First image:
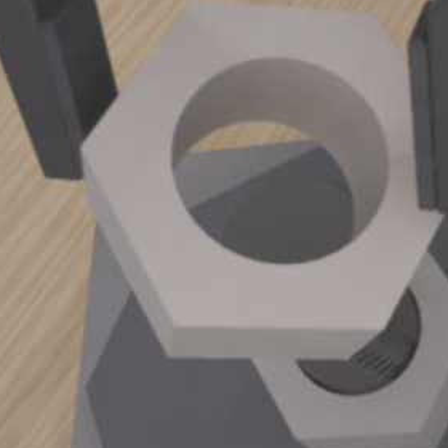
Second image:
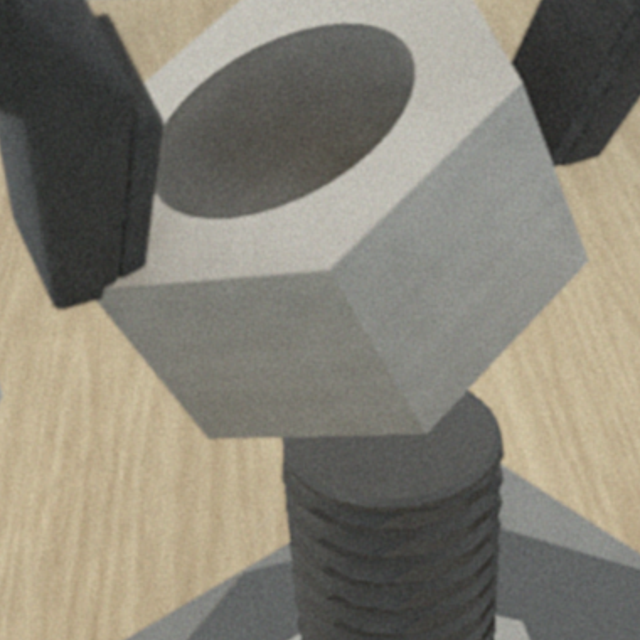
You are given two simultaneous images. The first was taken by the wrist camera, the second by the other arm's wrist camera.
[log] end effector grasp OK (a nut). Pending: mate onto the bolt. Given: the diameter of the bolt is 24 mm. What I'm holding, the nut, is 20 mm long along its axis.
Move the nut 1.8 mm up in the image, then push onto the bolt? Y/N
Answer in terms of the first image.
No. Tilt the nut's back end 23.0° left and 4.9° up in the image, pivoting on its lower end. Then make that move, and slide it straight on.
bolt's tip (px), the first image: [292, 243]
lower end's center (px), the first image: [261, 209]
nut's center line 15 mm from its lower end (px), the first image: [276, 172]
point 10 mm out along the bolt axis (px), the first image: [274, 218]
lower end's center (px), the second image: [372, 280]
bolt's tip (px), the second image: [392, 430]
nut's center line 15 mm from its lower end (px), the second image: [306, 163]
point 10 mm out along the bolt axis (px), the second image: [389, 352]
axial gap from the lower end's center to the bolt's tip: 17.7 mm
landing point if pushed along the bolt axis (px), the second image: [378, 424]
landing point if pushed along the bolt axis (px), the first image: [295, 254]

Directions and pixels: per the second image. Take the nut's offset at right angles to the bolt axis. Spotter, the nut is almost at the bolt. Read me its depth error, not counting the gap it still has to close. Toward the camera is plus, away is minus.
-1.1 mm
